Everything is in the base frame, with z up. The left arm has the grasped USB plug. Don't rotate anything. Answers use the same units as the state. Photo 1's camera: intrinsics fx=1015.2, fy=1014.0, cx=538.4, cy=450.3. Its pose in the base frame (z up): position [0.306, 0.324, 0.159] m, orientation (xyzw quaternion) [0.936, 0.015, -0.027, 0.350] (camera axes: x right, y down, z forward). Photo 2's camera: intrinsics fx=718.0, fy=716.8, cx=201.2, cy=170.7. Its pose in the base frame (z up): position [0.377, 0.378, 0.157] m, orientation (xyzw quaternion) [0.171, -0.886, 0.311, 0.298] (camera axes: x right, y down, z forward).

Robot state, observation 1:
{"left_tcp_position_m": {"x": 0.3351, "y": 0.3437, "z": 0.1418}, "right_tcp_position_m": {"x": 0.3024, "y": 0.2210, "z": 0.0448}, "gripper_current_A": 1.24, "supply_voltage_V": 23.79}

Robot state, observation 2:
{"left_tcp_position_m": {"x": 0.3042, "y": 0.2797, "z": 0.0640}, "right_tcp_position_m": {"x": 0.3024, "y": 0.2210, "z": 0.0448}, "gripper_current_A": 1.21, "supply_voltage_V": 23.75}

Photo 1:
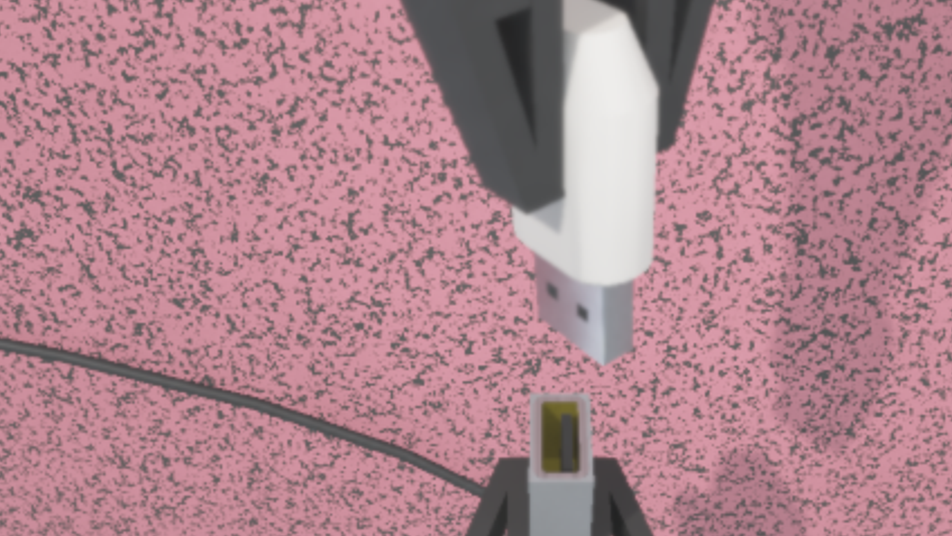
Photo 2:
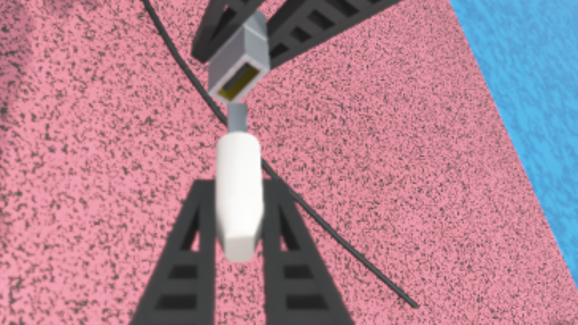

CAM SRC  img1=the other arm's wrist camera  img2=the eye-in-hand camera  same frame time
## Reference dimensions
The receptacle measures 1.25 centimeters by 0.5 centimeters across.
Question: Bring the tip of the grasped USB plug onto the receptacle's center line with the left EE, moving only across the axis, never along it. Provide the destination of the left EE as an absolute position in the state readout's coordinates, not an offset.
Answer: {"x": 0.3017, "y": 0.2800, "z": 0.0621}
